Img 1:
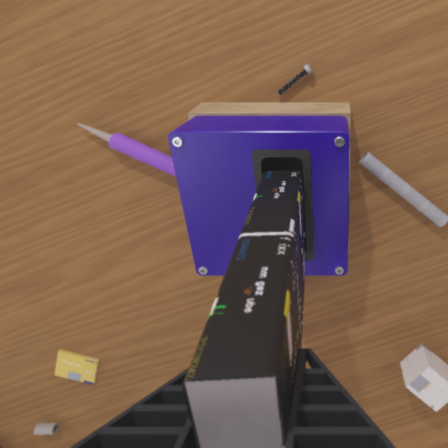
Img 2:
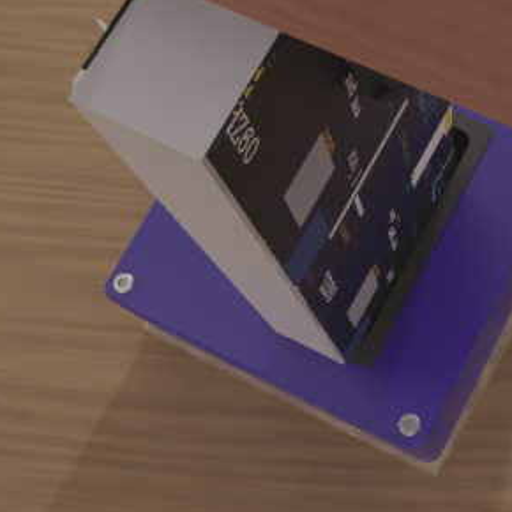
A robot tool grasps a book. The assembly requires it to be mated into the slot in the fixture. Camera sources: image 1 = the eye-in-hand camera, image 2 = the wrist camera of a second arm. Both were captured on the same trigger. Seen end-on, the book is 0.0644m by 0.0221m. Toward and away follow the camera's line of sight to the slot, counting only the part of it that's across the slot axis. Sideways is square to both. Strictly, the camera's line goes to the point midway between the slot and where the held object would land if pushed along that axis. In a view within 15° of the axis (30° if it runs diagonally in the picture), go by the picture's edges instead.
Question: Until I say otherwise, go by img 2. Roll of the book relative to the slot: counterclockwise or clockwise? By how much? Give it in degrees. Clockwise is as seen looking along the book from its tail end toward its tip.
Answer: 0°
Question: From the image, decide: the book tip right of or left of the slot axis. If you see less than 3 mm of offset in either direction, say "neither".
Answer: Left
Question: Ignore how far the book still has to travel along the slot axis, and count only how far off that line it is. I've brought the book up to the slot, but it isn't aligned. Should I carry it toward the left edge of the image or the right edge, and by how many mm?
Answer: The right edge, 5.5 mm
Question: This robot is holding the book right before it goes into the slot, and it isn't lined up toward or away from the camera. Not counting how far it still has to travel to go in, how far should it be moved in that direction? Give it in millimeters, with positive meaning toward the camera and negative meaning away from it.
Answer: -4.1 mm
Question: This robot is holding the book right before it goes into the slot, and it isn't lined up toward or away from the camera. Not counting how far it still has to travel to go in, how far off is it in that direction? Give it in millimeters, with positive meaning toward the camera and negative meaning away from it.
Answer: +4.1 mm
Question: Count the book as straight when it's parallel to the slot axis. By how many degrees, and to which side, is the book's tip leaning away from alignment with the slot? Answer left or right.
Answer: 3 degrees, left
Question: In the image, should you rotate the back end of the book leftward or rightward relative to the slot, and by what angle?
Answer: Leftward, 3°
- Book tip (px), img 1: [285, 220]
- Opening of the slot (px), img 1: [285, 209]
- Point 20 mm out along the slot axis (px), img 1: [279, 227]
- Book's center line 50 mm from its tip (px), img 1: [276, 275]
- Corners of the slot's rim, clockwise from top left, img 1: [260, 157], [302, 157], [306, 254], [269, 254]
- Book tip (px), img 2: [367, 241]
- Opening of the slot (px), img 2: [380, 221]
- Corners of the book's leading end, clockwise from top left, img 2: [387, 124], [459, 157], [346, 366], [271, 329]
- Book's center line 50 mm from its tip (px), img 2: [339, 163]
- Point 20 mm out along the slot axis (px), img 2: [367, 192]
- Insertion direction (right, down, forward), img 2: [0.09, 0.26, 0.96]
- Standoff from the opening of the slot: 1.7 mm
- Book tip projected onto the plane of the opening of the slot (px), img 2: [368, 243]
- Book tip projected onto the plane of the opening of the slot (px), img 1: [285, 219]
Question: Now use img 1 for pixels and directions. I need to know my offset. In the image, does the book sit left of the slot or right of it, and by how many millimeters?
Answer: Right of it, 2.0 mm
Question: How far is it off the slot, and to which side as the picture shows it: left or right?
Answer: 2.0 mm to the right
